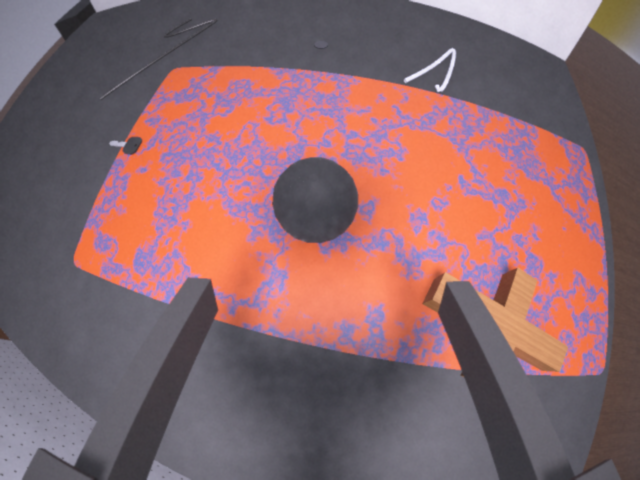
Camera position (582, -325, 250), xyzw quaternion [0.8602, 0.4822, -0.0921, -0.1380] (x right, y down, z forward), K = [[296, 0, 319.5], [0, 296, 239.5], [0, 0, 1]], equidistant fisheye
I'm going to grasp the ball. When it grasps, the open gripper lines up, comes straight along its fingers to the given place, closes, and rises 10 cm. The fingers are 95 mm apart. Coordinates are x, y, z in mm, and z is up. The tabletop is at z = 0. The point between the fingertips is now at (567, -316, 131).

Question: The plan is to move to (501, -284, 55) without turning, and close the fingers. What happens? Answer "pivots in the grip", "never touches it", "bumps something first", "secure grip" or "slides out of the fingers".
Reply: slides out of the fingers

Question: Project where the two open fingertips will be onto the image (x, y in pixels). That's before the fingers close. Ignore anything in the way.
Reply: (253, 211) and (381, 212)

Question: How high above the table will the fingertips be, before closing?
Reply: 55 mm
